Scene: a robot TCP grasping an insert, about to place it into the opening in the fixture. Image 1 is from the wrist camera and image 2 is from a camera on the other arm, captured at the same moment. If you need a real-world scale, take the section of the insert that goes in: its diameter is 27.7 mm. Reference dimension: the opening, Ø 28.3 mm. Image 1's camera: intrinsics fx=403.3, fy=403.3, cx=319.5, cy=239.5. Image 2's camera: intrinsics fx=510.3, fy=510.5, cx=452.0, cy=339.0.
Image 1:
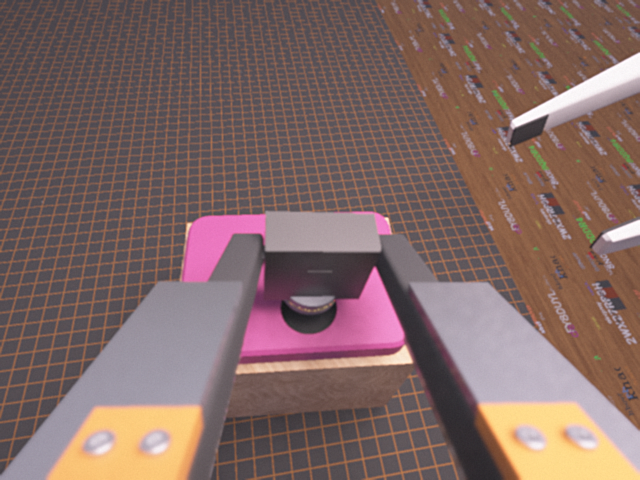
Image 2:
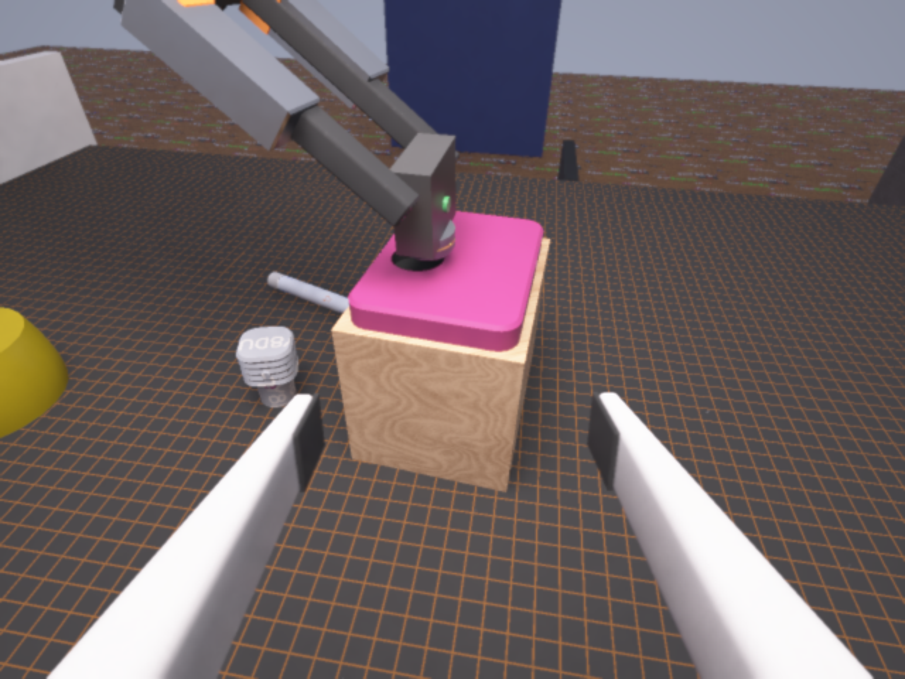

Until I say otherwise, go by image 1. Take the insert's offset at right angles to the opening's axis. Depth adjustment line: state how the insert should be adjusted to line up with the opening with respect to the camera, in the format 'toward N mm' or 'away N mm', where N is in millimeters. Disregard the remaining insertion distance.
toward 6 mm
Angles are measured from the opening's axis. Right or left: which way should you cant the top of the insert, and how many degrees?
Left, 5 degrees
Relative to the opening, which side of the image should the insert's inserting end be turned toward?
Right
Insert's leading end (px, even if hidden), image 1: [309, 289]
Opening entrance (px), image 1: [308, 307]
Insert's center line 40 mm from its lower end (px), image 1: [320, 243]
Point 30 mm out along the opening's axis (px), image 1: [311, 277]
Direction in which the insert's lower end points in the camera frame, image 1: [-0.13, 0.56, 0.82]
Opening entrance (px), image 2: [417, 257]
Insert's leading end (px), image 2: [428, 246]
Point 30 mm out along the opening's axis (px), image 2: [416, 203]
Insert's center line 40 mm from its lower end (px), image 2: [424, 171]
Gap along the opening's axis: 8 mm
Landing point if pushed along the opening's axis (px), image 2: [428, 259]
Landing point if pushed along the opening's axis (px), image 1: [308, 296]
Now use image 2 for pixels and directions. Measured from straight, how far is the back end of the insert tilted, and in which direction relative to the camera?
4°, toward the camera
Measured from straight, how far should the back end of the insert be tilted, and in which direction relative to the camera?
4°, away from the camera
